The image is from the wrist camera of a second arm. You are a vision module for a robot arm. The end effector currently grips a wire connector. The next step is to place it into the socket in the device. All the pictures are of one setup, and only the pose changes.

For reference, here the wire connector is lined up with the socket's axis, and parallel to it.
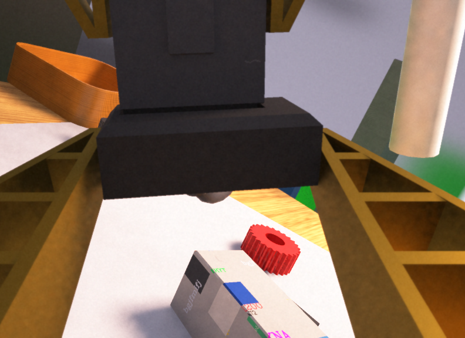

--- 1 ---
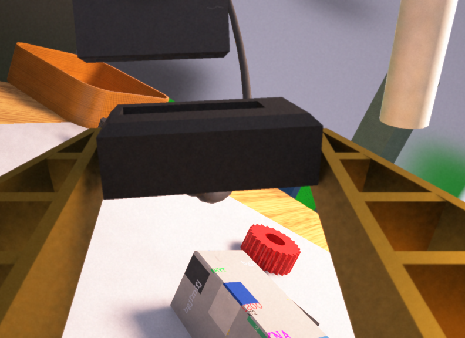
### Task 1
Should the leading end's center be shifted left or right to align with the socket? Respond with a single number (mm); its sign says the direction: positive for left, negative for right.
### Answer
-8

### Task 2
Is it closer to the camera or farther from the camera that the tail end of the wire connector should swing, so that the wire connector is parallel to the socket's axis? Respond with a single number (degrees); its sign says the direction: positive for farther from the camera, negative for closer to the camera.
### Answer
-11.6
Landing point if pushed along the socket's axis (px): [159, 108]

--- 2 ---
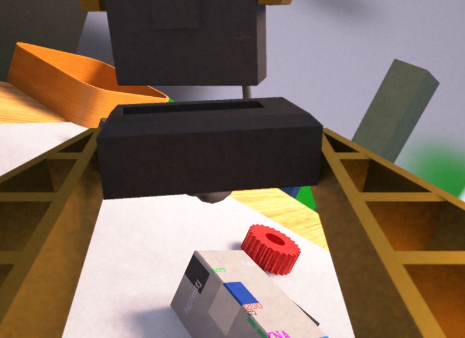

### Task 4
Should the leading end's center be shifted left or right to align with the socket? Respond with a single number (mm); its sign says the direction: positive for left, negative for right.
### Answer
0

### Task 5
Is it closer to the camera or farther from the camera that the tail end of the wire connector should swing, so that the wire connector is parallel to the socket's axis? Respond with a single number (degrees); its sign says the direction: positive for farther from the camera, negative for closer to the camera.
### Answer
3.0
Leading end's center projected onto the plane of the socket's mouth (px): [191, 110]

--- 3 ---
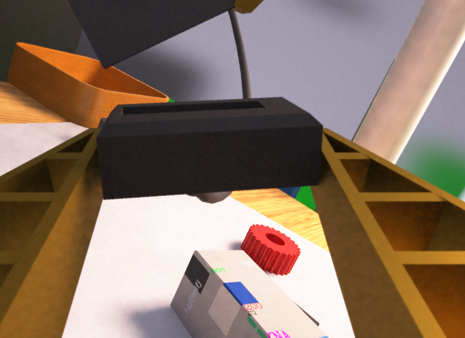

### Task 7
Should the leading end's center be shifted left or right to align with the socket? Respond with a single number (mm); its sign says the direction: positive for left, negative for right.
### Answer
-4

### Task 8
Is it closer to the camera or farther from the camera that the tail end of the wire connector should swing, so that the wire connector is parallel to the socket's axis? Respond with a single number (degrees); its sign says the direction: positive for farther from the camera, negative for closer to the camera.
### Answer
1.0
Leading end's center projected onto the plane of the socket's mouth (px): [174, 105]

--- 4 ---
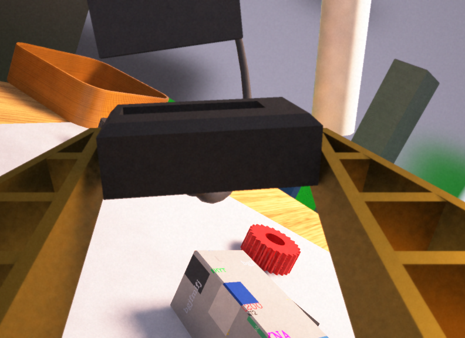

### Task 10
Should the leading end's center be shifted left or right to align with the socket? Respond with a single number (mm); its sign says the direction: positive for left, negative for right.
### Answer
-4

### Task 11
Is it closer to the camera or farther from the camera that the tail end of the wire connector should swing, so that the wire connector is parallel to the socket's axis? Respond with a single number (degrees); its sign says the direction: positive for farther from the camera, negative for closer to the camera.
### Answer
0.9
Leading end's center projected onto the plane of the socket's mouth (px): [174, 104]
